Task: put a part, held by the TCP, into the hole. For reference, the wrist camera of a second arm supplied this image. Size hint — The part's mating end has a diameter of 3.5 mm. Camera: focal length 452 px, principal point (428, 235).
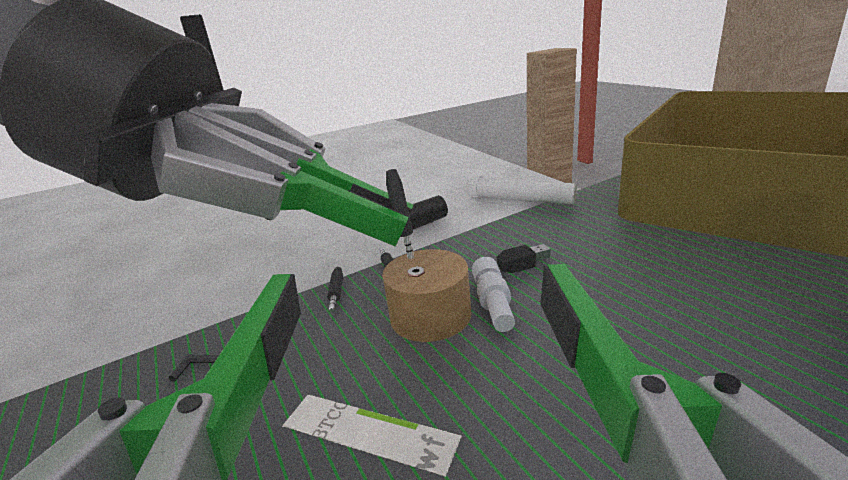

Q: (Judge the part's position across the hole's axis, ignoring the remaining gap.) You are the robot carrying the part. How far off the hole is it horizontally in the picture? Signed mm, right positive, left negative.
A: -1.6 mm
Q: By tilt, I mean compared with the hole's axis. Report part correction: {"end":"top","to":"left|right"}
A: {"end":"top","to":"right"}
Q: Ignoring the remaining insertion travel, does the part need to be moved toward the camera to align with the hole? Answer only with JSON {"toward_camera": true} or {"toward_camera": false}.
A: {"toward_camera": false}
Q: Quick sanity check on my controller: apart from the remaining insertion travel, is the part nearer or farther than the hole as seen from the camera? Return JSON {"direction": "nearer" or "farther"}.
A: {"direction": "nearer"}
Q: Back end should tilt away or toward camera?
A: toward
